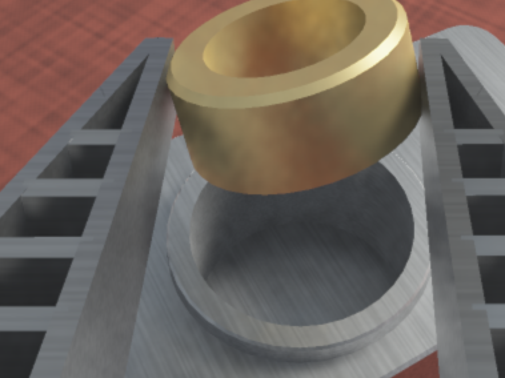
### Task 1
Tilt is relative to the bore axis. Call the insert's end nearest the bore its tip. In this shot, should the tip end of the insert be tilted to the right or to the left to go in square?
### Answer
It should be tilted to the left.
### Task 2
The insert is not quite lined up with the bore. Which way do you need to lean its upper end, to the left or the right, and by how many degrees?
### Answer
To the right, 14°
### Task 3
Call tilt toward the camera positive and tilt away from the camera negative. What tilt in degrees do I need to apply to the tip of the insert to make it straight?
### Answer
-16°
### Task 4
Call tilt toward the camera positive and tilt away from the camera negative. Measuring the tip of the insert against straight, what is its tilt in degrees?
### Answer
+16°
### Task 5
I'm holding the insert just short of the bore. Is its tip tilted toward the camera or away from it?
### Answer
Toward the camera.
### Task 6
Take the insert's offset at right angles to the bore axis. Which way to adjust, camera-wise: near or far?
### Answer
Far.
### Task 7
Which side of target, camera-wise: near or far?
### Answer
Near.
